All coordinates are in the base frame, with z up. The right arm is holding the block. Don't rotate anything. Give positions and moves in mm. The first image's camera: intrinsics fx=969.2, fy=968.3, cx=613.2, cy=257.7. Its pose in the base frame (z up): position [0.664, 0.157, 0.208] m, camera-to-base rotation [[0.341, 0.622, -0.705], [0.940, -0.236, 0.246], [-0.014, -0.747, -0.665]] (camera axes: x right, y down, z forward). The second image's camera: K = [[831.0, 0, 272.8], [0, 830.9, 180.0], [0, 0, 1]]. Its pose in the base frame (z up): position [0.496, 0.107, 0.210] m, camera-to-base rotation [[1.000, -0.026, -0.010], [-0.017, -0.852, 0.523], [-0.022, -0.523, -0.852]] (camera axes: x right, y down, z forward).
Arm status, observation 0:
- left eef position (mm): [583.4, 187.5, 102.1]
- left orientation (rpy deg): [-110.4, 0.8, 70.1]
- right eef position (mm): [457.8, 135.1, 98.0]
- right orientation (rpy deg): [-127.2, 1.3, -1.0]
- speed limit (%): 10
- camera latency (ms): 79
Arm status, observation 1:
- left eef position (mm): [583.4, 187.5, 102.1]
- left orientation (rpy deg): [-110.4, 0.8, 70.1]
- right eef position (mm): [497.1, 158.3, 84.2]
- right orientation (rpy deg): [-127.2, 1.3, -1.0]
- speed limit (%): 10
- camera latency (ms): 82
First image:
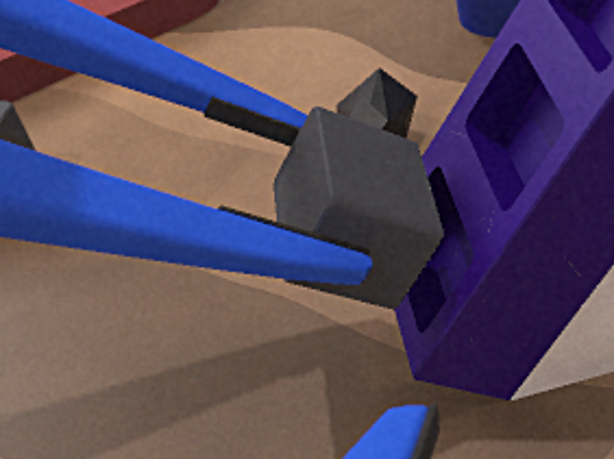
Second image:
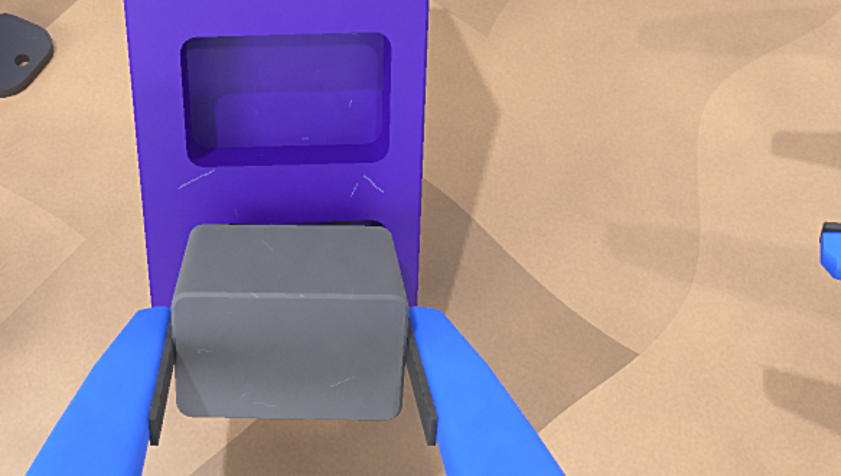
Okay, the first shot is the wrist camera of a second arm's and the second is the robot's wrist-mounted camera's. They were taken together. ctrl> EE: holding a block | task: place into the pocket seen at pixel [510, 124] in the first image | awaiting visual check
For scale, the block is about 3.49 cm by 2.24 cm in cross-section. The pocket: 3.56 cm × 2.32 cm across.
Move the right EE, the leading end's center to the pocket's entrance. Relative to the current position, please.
[0.2, 24.8, 19.6]
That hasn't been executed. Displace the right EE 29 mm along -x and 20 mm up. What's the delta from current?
[-29.0, 0.0, 20.0]
